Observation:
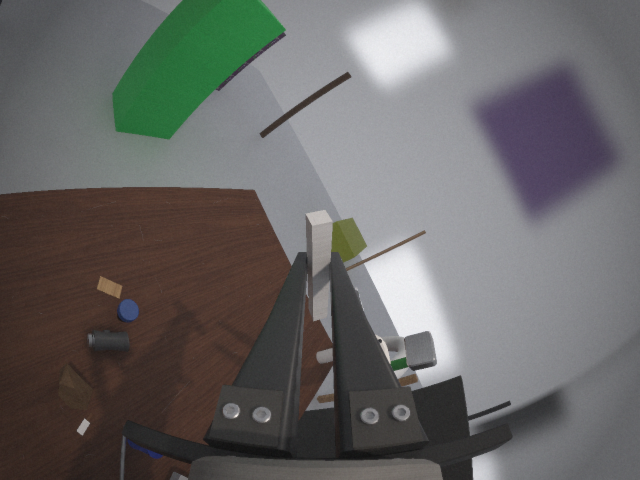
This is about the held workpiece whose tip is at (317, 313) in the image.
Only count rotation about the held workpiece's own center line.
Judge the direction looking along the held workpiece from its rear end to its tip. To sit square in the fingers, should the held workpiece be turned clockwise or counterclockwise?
clockwise
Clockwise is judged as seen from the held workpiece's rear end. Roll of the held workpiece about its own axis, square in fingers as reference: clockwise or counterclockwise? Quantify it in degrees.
19.7° counterclockwise
